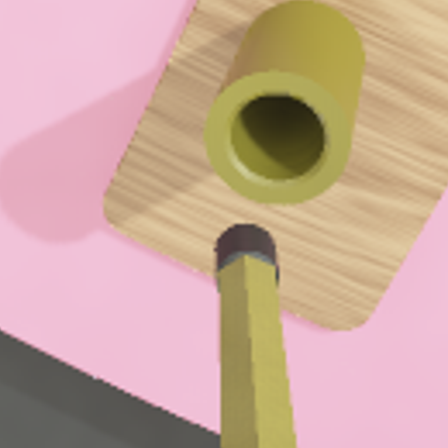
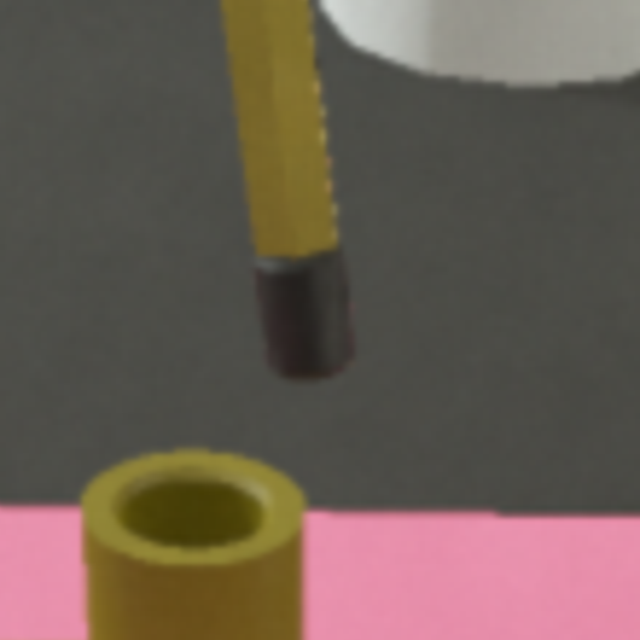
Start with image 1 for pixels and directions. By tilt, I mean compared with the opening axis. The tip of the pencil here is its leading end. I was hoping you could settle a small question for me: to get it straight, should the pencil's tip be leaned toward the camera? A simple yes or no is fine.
Yes
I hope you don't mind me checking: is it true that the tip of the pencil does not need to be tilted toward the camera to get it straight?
No
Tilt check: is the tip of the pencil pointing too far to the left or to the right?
left
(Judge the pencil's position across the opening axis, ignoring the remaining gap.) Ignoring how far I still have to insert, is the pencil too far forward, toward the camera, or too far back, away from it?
It's too far back.
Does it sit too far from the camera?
Yes.
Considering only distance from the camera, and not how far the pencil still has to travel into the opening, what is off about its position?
It is too far from the camera
